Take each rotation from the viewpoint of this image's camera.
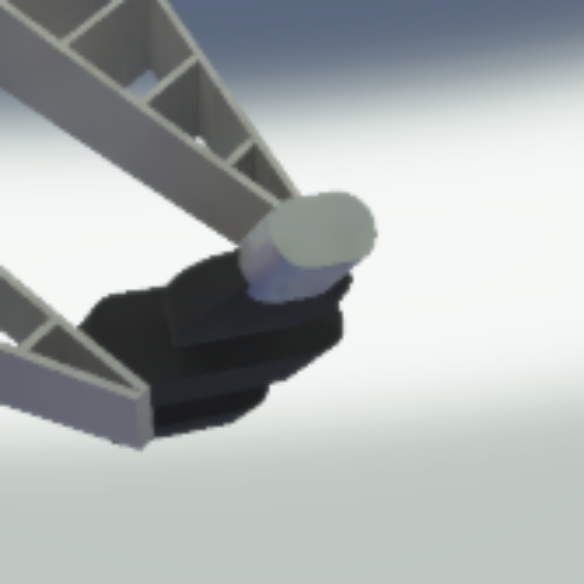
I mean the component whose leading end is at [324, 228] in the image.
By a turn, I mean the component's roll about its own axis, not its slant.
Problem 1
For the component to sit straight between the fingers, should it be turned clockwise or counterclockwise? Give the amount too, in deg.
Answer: Counterclockwise, 32°
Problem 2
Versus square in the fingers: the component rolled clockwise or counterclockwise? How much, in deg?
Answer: Clockwise, 32°
